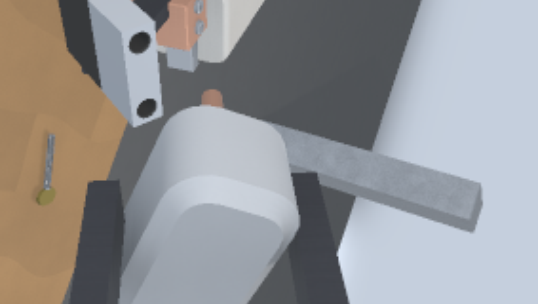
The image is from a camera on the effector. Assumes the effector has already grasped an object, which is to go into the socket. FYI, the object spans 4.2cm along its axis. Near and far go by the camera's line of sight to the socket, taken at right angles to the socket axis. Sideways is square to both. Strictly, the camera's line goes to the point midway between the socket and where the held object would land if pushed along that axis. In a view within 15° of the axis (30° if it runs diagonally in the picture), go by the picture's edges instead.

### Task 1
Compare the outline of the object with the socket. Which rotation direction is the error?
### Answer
Clockwise
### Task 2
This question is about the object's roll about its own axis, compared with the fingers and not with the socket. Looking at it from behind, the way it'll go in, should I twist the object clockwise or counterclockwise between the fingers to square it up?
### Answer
counterclockwise
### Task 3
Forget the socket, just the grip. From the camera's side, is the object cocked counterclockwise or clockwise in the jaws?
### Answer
clockwise
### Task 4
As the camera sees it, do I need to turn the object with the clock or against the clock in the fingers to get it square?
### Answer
against
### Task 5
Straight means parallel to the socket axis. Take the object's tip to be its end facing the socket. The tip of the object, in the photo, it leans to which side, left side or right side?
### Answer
right
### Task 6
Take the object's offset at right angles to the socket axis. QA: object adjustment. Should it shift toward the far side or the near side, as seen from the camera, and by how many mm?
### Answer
Near side, 1.8 mm
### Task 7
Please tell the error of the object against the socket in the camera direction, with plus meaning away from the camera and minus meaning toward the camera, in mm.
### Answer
+1.8 mm
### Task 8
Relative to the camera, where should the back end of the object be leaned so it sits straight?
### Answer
Away from the camera
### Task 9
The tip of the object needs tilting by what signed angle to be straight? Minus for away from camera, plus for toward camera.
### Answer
+18°
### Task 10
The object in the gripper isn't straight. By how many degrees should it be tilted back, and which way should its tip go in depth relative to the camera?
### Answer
18°, tip toward the camera
